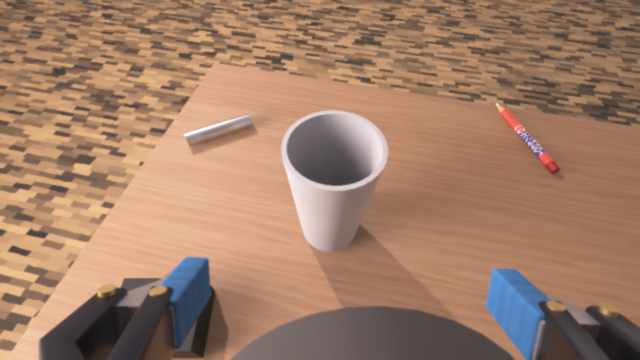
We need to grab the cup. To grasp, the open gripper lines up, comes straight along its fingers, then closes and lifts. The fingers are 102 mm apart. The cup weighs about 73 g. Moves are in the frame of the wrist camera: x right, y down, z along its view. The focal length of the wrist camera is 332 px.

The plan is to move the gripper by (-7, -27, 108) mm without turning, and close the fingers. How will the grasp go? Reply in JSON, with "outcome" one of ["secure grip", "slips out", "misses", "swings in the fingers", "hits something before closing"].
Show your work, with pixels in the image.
Open fingertips: (251, 193) and (398, 198)
Their height above the table: 91 mm
Way in: clear.
The fingers overlap it by 19 mm from their tips.
They meet a corner or a slope.
That's too steep for friction to hold.
Answer: {"outcome": "slips out"}

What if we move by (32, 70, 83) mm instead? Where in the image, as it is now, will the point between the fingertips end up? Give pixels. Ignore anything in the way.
(388, 354)

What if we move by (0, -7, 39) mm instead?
(341, 242)

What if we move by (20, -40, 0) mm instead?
(402, 173)
